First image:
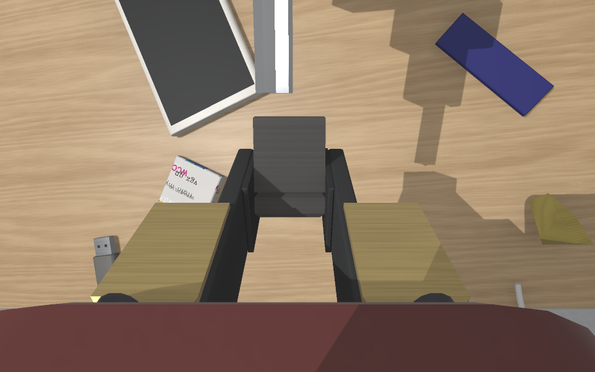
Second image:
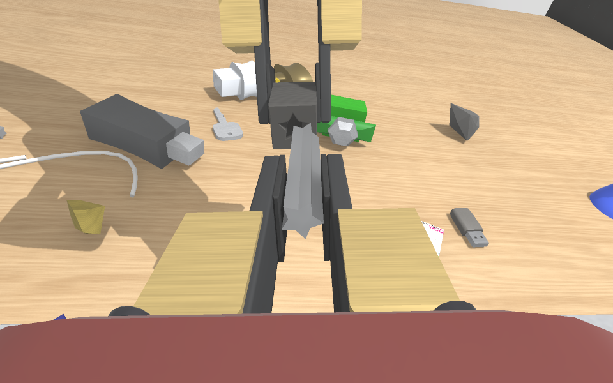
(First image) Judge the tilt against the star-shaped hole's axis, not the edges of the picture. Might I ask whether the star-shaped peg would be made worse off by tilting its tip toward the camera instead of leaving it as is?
No
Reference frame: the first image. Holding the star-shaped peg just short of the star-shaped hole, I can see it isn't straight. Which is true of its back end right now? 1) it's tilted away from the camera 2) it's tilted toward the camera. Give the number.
2
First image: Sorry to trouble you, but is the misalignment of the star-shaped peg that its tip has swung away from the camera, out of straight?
Yes
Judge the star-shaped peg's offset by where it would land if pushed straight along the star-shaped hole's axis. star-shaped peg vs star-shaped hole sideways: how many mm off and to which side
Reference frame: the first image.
3.9 mm, left
